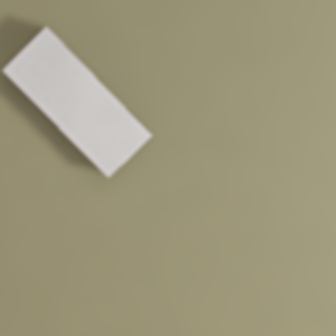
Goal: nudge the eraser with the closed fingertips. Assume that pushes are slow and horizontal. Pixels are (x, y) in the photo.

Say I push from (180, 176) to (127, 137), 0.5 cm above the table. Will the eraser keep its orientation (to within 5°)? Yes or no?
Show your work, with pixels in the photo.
In the photo, it goes mostly left.
The center of mass is at (77, 102).
The push's line passes through the center of mass.
Pushing left, through the center of mass, slides it with almost no turn.
Answer: Yes
